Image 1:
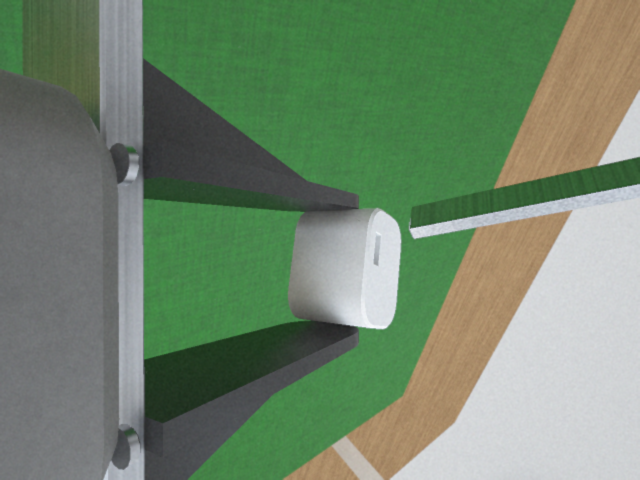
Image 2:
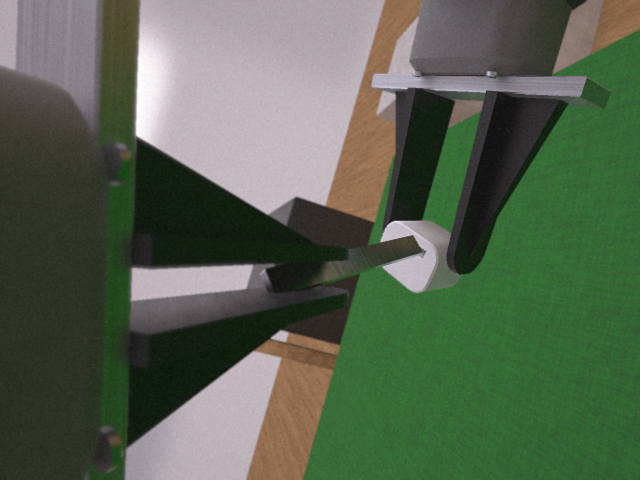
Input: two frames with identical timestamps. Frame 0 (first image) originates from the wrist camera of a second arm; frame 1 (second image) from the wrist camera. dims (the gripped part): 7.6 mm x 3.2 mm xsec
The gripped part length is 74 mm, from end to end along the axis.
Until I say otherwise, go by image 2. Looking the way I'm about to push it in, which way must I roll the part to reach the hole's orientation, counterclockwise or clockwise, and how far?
Counterclockwise, 31.5°.
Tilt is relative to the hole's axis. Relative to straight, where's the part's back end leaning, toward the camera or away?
It's leaning toward the camera.
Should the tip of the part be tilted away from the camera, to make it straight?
No
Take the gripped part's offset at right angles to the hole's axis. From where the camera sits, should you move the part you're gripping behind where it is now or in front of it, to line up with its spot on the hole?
Behind
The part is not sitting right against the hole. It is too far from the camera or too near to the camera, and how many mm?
Too near to the camera, by 8 mm.
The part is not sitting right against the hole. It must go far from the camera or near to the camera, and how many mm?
Far from the camera, by 8 mm.
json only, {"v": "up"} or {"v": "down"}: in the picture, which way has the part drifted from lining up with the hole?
{"v": "up"}
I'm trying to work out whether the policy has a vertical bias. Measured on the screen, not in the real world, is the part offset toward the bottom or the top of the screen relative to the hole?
Top
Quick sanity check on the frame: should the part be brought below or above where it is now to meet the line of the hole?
Below
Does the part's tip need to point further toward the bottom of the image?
Yes
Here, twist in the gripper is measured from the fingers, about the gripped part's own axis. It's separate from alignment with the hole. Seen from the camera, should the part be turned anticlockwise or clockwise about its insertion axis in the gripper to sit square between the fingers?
Clockwise
